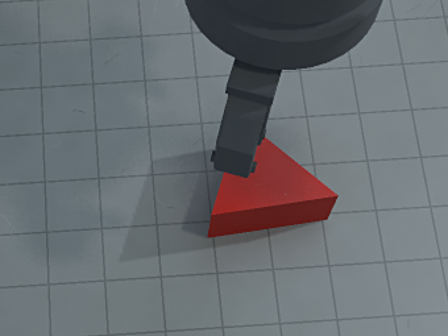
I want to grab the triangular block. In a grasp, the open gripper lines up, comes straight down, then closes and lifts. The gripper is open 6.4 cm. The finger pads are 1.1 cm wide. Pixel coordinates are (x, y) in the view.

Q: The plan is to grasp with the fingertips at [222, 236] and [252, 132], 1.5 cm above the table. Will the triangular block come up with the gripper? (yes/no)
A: yes
